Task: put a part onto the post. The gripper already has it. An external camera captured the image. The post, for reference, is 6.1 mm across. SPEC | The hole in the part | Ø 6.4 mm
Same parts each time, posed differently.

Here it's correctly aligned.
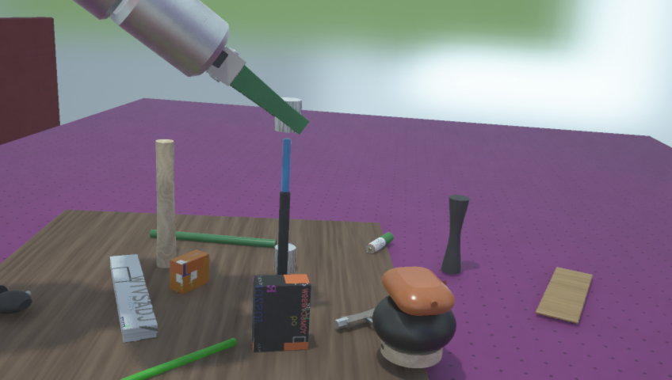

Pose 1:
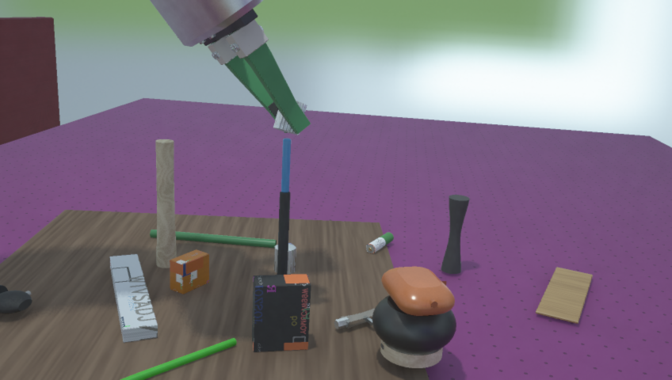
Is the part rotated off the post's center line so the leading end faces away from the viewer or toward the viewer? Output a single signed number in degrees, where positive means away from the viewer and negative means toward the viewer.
-15
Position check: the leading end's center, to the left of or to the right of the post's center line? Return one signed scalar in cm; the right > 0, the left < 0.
-0.09
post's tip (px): (287, 138)
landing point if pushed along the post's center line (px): (285, 137)
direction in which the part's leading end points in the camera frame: [-0.27, 0.96, -0.01]

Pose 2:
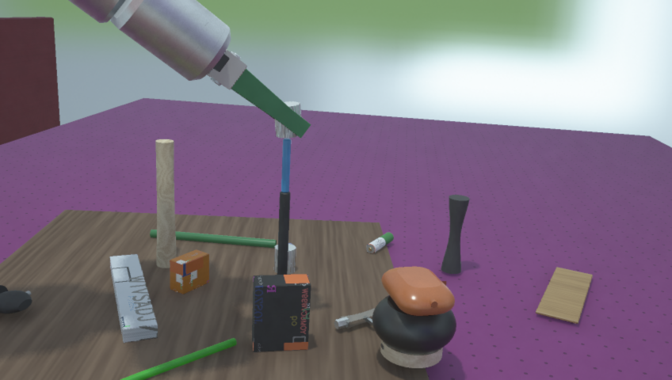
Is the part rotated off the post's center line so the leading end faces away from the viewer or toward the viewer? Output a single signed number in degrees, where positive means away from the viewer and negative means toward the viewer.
3
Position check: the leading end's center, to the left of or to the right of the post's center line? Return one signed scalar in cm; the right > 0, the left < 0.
0.16
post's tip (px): (287, 138)
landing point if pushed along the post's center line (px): (289, 139)
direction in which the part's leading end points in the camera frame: [0.06, 0.94, 0.32]

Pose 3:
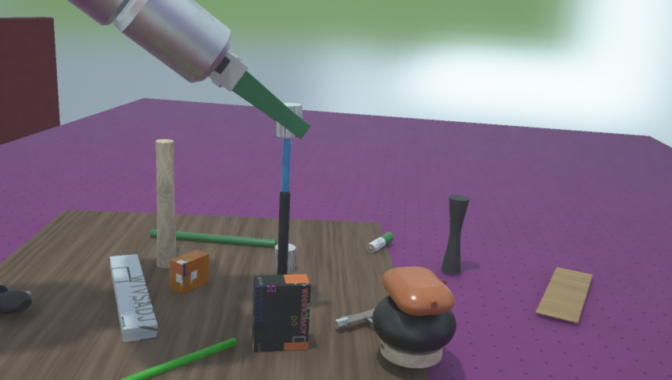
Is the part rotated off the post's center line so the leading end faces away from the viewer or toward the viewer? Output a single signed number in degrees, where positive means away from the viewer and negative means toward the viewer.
-1
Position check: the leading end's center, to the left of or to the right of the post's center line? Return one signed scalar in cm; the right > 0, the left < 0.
0.14
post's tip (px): (287, 138)
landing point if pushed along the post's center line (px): (289, 138)
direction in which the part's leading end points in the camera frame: [-0.01, 0.96, 0.26]

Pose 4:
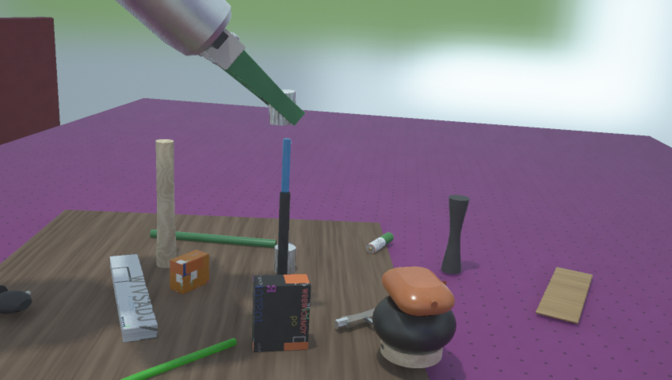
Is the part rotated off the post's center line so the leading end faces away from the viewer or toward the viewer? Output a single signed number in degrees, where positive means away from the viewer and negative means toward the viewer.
2
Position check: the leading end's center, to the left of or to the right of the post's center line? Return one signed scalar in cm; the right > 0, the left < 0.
-0.33
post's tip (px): (287, 138)
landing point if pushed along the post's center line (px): (282, 138)
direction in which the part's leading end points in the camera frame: [0.02, 0.95, 0.31]
